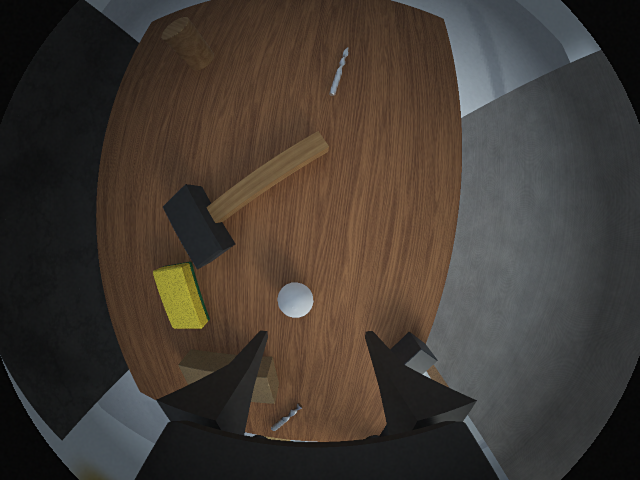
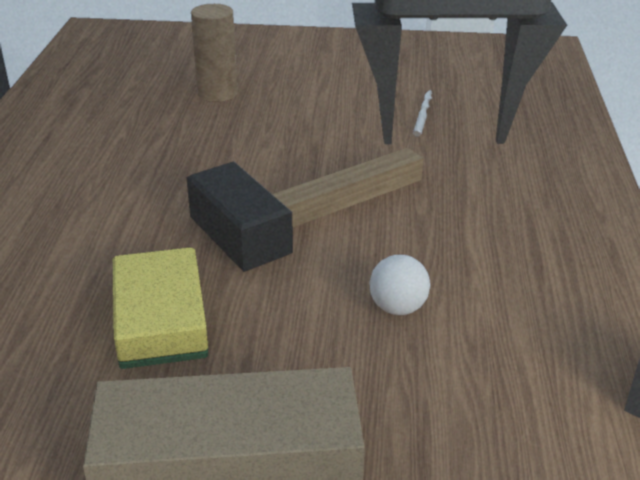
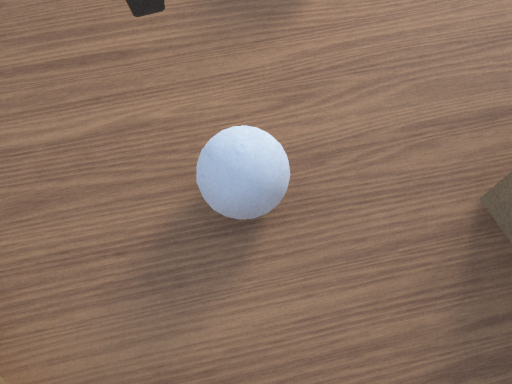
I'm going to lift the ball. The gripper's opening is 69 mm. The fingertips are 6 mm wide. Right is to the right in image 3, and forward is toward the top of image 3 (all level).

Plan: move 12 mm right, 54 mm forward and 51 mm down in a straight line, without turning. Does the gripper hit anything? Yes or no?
No
